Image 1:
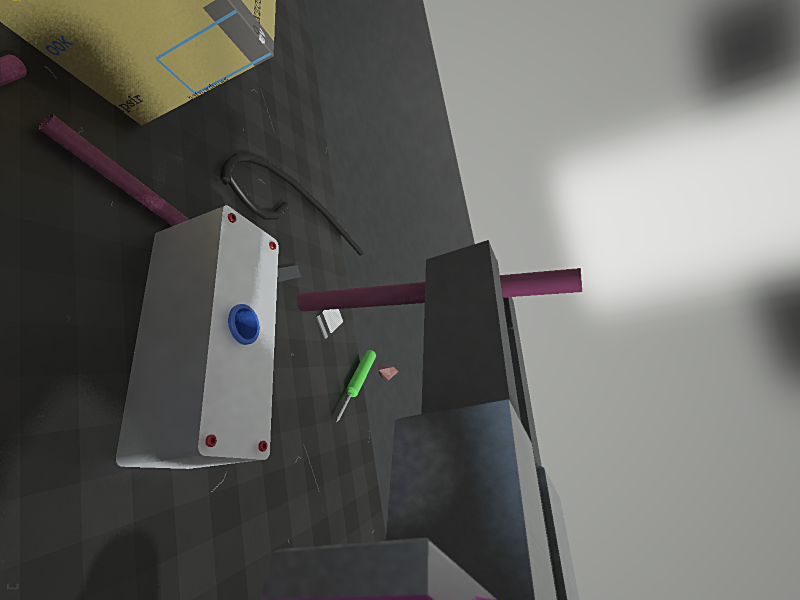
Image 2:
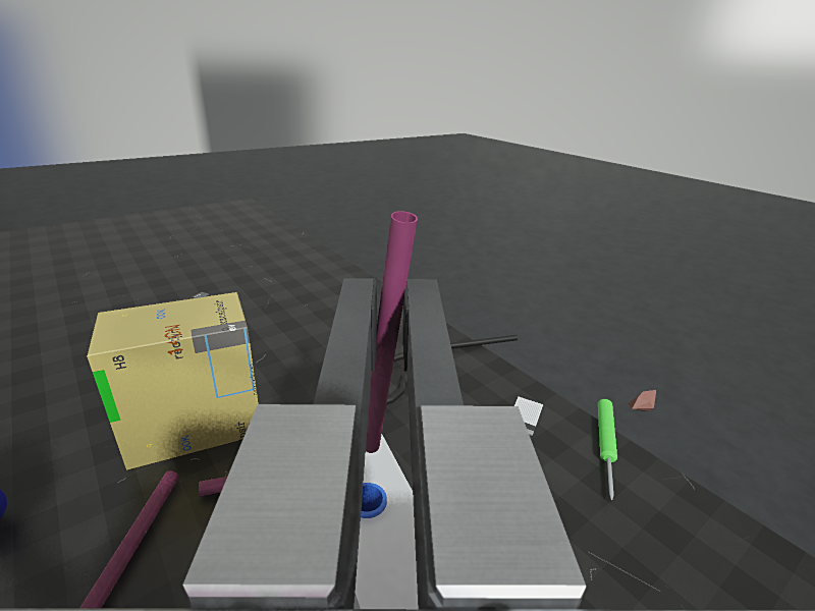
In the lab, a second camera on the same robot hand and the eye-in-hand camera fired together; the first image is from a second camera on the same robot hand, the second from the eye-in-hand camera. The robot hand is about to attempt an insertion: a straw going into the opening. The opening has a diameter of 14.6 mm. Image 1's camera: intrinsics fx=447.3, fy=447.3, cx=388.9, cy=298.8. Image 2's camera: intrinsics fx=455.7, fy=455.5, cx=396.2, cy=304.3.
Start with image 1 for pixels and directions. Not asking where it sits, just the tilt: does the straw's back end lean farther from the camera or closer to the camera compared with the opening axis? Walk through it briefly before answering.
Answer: Tip at [302, 302]
50 mm back along its center line: [408, 293]
If it were straight, that would be at [406, 274]
The difference has a component of 1.9 px closer to the camera
At about 0.81 px/mm, that's 1.9 / 0.81 = 2.3 mm
Its back end leans asin(2.3 / 50) = 3° that way, so its tip points farther from the camera
Answer: Closer
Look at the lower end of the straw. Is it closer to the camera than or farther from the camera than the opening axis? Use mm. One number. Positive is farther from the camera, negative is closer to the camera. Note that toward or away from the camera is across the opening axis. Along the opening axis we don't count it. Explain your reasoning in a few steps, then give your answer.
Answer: Image 1: tip at [302, 302], opening at [246, 323]
Image 2: tip at [370, 445], opening at [367, 498]
Let g be the gap along the axis, d the offset away from image 1's camera, and s the offset downward in image 1
s ≈ -2.8 mm
In image 1 it looks 24.9 mm out along the axis: 0.77 g + 0.63 d + 0.01 s = 24.9
In image 2 it looks 1.3 mm across the axis (right is positive): 0.67 d + 0.75 s = 1.3
Solving: g = 28.2 mm, d = 5.1 mm
Answer: 5.1
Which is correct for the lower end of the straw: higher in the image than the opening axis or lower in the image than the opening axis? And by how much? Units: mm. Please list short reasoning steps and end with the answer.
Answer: Tip at [302, 302], opening at [246, 323]
Gap along the axis ≈ 28.0 mm
Pushed straight in, it lands at [252, 315]
Its miss has a component of 6.2 px up in the image
Scale that way ≈ 2.19 px/mm
Offset = 6.2 / 2.19 = 2.8 mm
Answer: Higher, 2.8 mm
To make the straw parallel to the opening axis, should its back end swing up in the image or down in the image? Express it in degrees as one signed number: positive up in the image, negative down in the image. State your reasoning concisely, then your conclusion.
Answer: Tip at [302, 302]
50 mm back along its center line: [408, 293]
If it were straight, that would be at [406, 274]
The difference has a component of 19.4 px down in the image
At about 2.52 px/mm, that's 19.4 / 2.52 = 7.7 mm
Its back end leans asin(7.7 / 50) = 9° that way, so its tip points up in the image
Answer: 9
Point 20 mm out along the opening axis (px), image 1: [282, 314]
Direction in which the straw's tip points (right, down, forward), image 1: [-0.91, 0.07, 0.40]
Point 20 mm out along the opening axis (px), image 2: [367, 468]
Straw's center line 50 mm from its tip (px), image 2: [382, 365]
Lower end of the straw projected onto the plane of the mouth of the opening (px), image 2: [370, 487]
